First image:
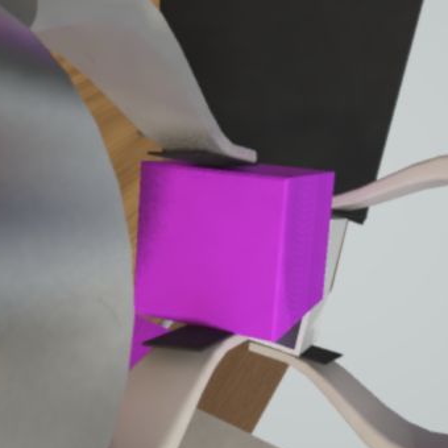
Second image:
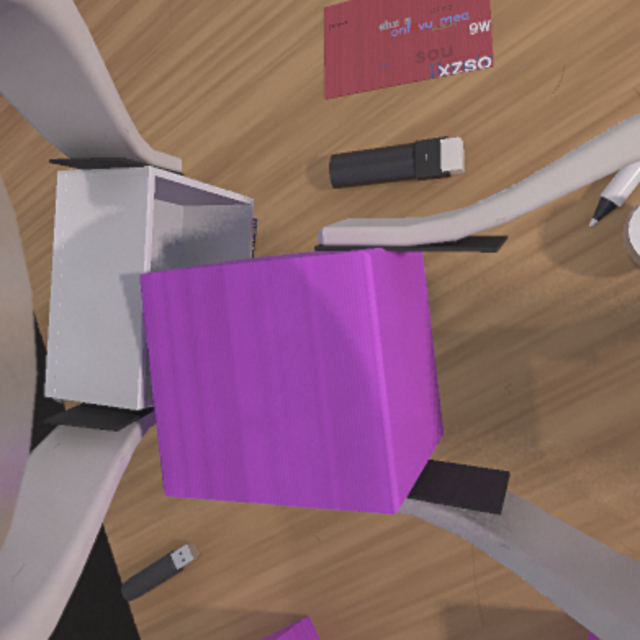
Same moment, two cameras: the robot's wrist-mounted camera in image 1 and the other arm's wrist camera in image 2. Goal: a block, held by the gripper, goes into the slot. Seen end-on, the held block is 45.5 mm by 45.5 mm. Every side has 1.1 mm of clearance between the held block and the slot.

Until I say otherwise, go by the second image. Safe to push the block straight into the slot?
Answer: No. Tilt the block's rear end 6.3 deg toward the bottom of the picture, pivoting on its leading end. Turn it 7.1 deg clockwise, as seen from its rear end. Move the block 17.5 mm toward the top of the picture and 3.3 mm to the far side. Then slide it straight in.

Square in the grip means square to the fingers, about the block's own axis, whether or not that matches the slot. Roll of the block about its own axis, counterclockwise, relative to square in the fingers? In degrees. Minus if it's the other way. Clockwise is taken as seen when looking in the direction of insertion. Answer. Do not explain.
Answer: -5.6
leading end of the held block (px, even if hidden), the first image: (269, 227)
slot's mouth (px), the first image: (250, 268)
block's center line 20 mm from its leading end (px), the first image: (247, 235)
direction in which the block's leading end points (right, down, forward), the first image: [0.30, -0.09, 0.95]
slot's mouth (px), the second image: (205, 288)
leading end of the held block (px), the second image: (203, 362)
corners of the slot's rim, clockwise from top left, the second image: (155, 175), (251, 204), (244, 378), (144, 400)
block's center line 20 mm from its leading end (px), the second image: (281, 360)
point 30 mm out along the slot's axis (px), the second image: (321, 293)
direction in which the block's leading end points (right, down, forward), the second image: [-0.88, 0.11, 0.46]
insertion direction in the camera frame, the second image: [-0.88, 0.00, 0.47]
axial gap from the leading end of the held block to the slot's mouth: 2.8 mm
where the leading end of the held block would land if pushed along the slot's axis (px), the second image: (192, 361)
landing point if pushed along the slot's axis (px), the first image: (272, 227)

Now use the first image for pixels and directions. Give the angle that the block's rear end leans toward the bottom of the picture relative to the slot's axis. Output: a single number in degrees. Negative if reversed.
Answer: 5.8

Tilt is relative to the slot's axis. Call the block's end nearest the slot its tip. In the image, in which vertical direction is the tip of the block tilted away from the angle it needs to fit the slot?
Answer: Up

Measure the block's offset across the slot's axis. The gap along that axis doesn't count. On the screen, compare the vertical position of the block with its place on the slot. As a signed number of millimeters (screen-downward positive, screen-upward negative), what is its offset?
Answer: -14.0 mm

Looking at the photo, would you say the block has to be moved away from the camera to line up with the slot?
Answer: Yes

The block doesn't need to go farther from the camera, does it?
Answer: Yes, it does.
